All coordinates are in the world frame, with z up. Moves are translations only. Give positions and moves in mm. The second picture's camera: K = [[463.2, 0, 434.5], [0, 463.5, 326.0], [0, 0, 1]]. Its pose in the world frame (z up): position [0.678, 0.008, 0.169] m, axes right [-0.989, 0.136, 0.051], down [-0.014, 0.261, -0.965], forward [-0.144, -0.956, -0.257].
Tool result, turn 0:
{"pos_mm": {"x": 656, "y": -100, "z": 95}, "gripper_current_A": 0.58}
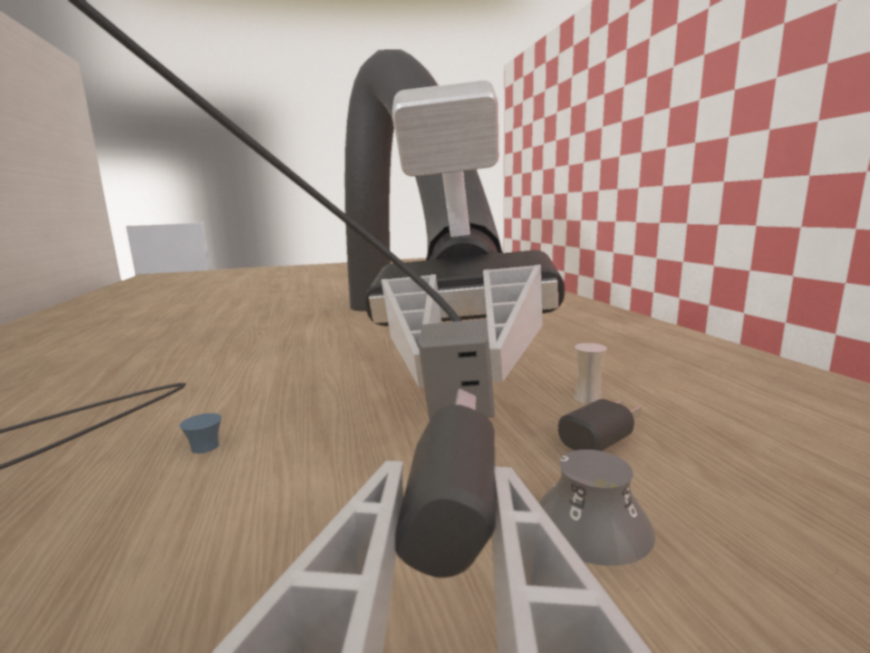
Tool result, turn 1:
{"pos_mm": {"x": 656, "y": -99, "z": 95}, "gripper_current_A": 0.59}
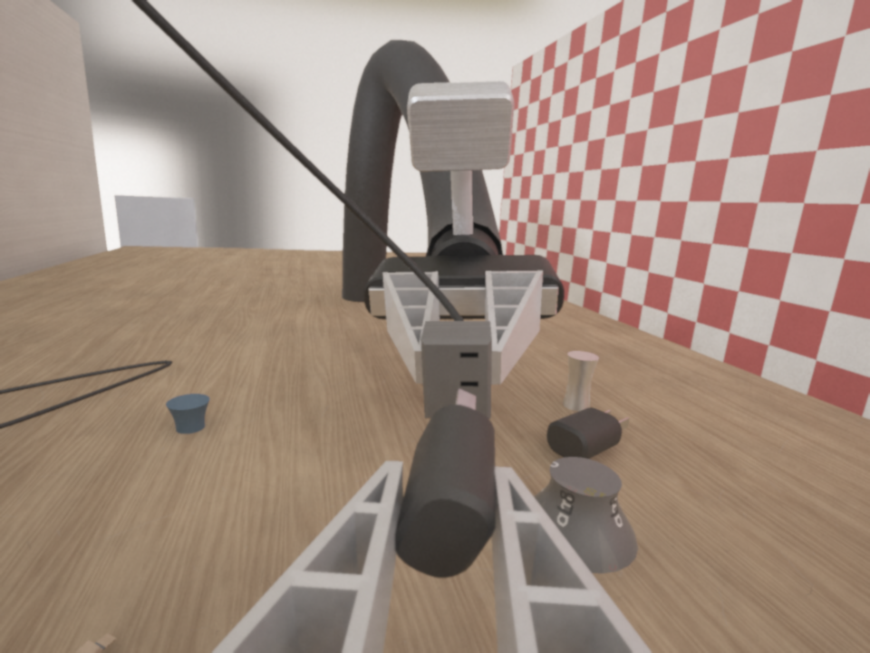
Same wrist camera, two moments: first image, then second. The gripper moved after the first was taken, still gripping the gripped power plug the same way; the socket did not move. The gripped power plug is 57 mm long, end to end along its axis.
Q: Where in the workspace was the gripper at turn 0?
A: {"x": 656, "y": -100, "z": 95}
